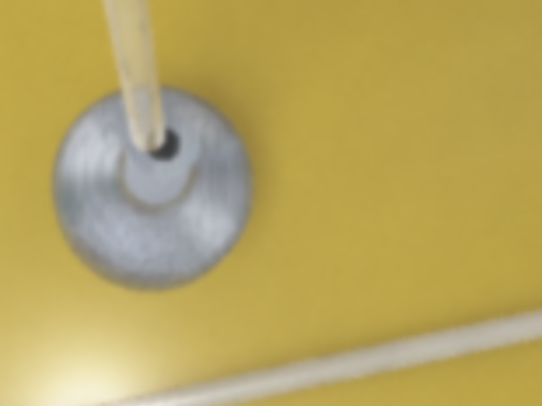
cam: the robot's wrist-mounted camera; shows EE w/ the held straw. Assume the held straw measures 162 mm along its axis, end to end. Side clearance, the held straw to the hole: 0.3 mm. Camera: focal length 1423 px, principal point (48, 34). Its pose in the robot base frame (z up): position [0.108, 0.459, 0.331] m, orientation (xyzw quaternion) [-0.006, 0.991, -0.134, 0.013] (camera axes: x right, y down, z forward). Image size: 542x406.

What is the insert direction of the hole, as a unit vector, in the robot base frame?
[0.00, 0.00, -1.00]
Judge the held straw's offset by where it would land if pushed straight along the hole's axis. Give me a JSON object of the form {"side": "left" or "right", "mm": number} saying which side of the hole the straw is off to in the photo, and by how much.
{"side": "left", "mm": 3.4}
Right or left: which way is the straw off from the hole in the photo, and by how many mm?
Left, 3.4 mm
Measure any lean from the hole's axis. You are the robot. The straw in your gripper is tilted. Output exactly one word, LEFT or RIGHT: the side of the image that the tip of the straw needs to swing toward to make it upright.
LEFT
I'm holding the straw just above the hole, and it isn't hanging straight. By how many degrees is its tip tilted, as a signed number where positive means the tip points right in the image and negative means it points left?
5°
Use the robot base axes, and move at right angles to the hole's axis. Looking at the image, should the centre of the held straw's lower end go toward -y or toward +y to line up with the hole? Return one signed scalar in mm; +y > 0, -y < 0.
-0.5
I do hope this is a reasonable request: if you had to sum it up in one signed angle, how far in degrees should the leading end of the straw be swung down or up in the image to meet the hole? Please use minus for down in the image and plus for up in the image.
+5°
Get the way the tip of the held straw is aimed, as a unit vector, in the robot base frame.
[-0.09, 0.08, -0.99]
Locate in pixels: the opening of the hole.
(163, 144)
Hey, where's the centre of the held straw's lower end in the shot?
(148, 135)
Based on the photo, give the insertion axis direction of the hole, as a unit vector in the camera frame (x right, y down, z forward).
[0.02, 0.27, 0.96]
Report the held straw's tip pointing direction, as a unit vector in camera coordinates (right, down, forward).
[0.11, 0.34, 0.93]
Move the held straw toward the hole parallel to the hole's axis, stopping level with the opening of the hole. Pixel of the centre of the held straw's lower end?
(145, 146)
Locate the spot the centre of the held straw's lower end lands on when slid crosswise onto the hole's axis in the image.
(166, 132)
